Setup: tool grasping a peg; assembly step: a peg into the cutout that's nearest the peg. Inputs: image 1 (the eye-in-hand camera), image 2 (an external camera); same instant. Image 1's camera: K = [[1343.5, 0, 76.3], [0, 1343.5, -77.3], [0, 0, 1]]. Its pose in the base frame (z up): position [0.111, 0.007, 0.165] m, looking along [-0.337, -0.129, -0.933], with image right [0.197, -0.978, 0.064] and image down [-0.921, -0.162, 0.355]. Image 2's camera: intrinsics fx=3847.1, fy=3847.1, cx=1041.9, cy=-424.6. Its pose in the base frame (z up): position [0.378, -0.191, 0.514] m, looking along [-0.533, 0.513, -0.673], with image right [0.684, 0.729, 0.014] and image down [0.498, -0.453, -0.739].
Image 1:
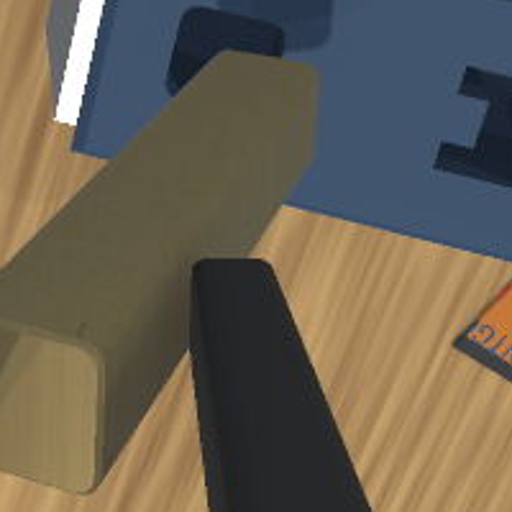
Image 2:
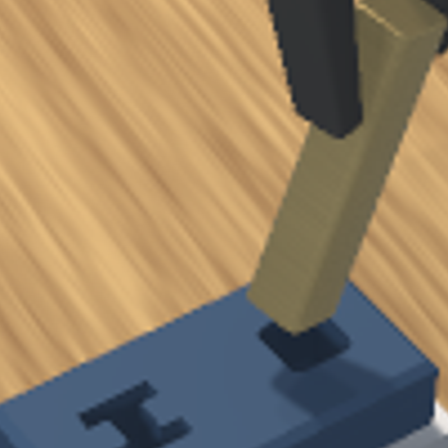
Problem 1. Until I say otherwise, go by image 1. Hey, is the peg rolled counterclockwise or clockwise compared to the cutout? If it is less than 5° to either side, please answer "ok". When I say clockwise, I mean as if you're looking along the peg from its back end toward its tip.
Counterclockwise

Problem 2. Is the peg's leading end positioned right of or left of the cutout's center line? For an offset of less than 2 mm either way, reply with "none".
Right

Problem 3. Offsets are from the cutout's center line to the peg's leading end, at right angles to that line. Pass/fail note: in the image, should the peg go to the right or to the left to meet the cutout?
To the left

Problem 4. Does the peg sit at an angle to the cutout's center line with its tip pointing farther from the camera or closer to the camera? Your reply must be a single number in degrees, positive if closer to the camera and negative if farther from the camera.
-4

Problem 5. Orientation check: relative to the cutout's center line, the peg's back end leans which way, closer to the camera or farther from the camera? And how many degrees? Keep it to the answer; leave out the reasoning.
Closer, 4°

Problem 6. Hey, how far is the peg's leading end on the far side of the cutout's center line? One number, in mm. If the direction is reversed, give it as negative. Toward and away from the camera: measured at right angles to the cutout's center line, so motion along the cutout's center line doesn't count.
-0.2

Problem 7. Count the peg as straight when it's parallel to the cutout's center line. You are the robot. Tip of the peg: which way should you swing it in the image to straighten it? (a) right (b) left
b

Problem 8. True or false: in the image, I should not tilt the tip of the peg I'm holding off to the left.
False
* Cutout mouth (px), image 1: (224, 62)
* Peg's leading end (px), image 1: (264, 106)
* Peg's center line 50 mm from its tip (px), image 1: (45, 375)
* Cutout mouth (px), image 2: (304, 338)
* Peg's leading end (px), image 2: (290, 305)
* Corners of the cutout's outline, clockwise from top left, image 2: (252, 331), (314, 301), (356, 345), (295, 376)
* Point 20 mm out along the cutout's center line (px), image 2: (313, 241)
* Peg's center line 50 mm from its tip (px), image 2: (395, 30)
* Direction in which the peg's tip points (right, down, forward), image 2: [-0.37, 0.85, 0.37]
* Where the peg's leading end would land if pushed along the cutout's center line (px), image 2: (286, 353)
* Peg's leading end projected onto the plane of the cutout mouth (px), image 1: (265, 63)
